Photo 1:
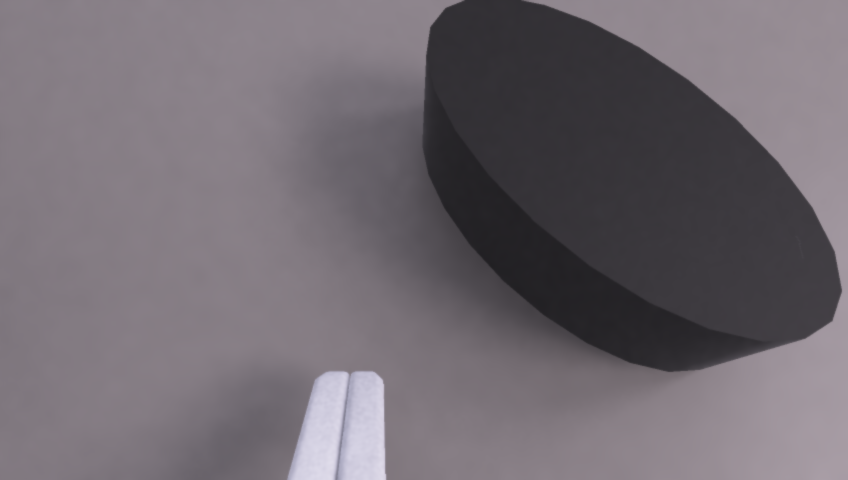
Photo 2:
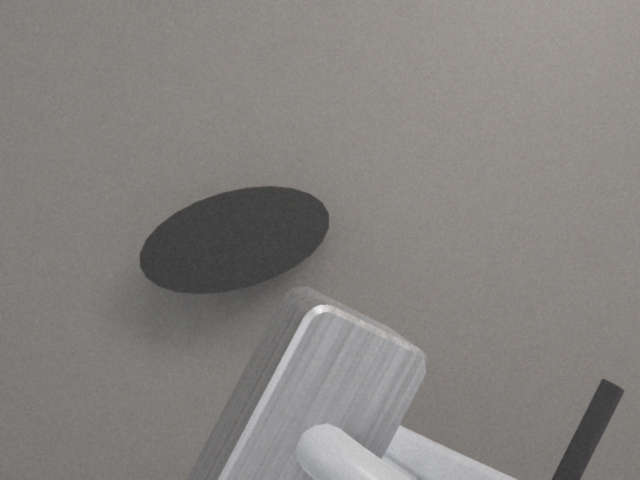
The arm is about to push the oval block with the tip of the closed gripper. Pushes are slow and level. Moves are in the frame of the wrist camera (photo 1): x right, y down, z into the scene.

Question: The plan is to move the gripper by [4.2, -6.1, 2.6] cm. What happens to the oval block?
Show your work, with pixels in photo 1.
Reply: The push goes from [350, 384] to [564, 65].
In photo 1, it goes mostly up.
The center of mass is at [588, 188]. Projected to the push's height, it's at [585, 192].
The push's line passes left of the center of mass.
Pushing up, left of the center of mass, turns it clockwise.
Answer: It slides, and turns clockwise by about 50° (seen from above).

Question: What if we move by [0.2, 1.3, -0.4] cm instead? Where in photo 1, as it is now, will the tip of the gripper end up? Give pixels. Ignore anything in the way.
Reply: [361, 471]
